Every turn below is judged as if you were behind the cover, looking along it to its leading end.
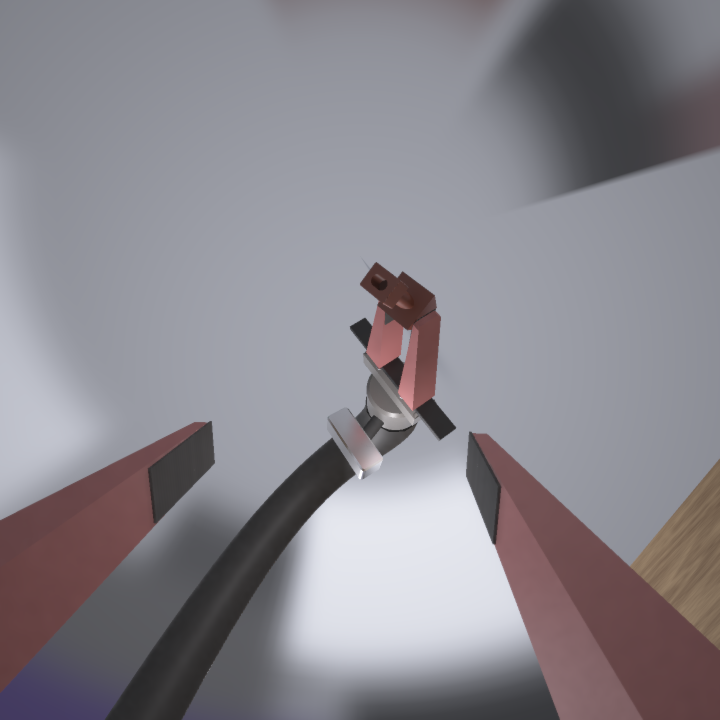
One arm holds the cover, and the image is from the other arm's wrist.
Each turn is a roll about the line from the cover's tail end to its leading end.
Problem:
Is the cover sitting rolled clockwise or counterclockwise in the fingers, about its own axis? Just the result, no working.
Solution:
Clockwise
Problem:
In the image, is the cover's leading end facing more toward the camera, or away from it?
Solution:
Toward
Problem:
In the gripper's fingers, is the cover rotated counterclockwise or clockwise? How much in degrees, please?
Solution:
8° clockwise
